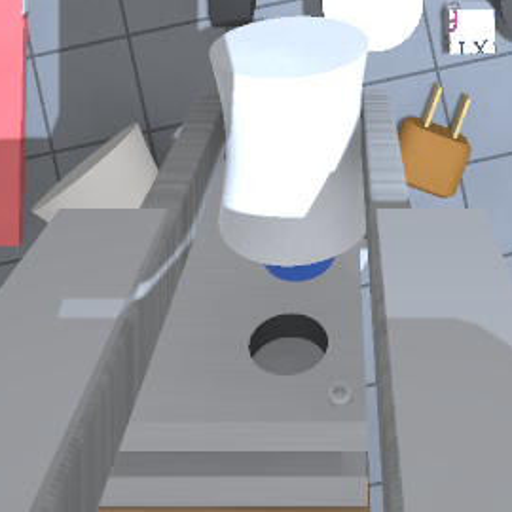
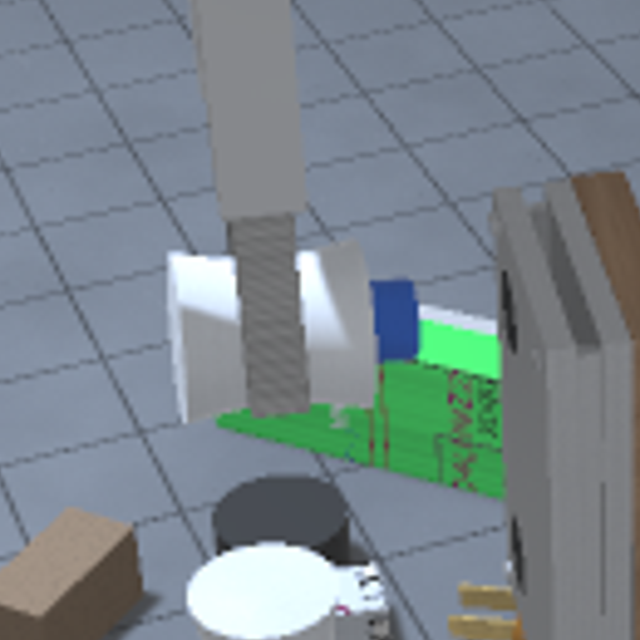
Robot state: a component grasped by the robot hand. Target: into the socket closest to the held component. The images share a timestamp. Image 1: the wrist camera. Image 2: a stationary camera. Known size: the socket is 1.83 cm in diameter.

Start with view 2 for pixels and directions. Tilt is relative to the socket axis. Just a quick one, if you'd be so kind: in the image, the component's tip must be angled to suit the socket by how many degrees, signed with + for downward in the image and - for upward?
-2°

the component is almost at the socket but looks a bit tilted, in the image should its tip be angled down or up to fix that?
its tip should be angled up.

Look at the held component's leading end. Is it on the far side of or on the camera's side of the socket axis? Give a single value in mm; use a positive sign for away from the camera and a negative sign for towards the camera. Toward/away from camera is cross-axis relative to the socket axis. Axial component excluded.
2.3

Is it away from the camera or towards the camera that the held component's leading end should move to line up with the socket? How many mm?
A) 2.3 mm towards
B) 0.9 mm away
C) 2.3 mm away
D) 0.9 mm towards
A

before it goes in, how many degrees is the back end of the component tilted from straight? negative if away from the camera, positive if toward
+4°

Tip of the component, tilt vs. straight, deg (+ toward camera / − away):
-4°
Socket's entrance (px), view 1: (288, 342)
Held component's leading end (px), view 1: (299, 254)
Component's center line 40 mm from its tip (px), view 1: (291, 86)
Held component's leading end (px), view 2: (413, 319)
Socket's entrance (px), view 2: (508, 312)
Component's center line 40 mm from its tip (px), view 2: (224, 335)
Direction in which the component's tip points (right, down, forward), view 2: [0.98, -0.10, 0.18]
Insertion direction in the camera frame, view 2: [0.99, -0.12, 0.11]
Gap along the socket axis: 20.0 mm
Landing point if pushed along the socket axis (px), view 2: (507, 308)
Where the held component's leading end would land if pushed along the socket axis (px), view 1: (299, 341)
